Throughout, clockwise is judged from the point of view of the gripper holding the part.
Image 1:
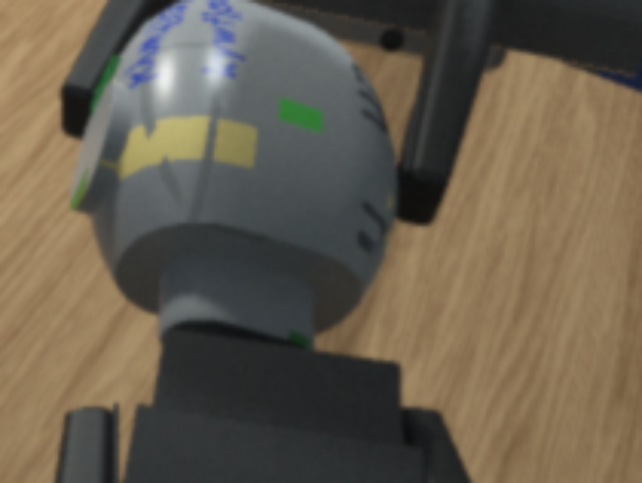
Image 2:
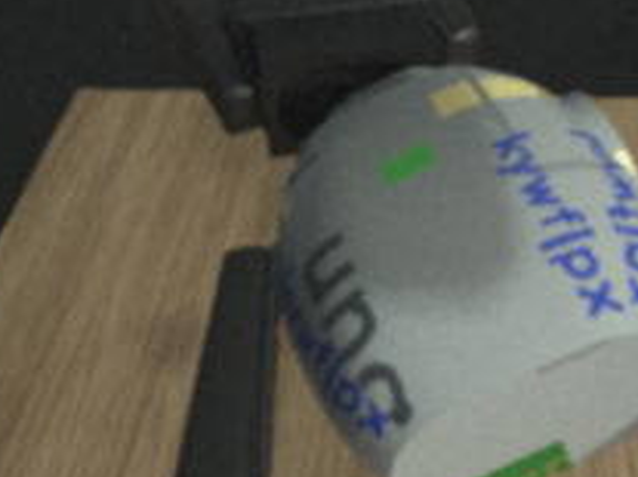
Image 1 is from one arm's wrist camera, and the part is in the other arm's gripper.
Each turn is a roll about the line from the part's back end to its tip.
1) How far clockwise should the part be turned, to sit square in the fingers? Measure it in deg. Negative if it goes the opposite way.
22
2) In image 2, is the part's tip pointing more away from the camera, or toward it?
away
